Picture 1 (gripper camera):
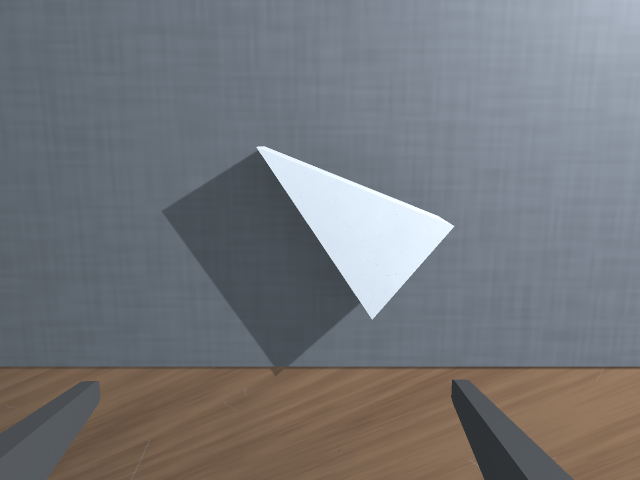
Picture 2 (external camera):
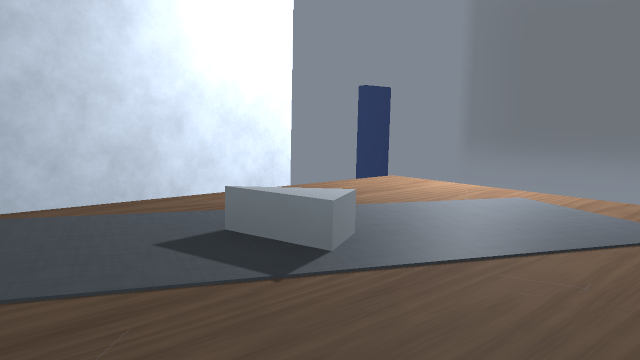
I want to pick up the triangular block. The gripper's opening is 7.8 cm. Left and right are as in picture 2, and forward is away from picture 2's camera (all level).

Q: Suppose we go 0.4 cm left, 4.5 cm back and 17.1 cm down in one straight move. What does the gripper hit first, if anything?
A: Nothing
